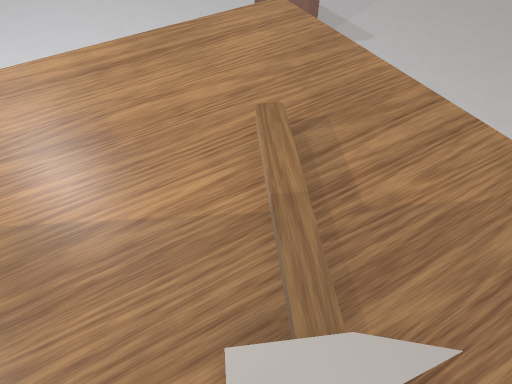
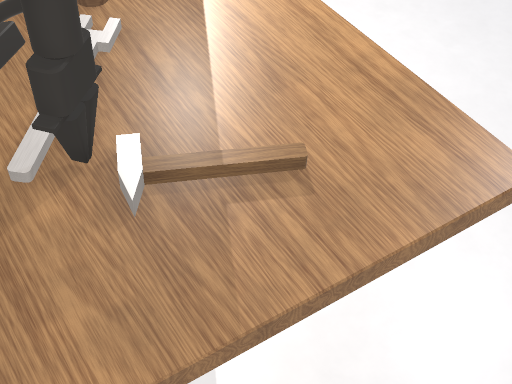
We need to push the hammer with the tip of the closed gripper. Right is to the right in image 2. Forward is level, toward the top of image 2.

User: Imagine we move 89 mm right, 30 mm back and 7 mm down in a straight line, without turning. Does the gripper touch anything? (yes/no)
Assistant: yes
